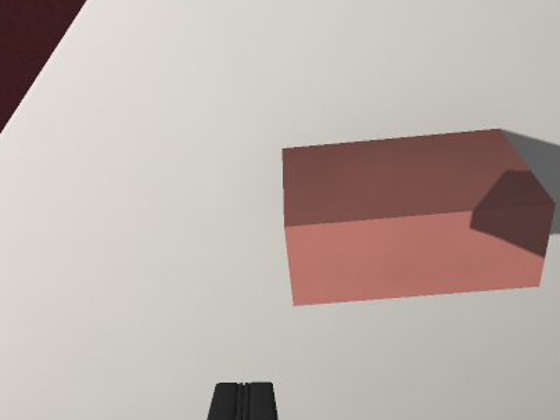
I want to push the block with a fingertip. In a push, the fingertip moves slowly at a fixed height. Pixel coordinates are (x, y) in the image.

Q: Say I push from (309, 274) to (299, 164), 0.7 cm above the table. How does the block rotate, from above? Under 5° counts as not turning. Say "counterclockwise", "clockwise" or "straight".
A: clockwise
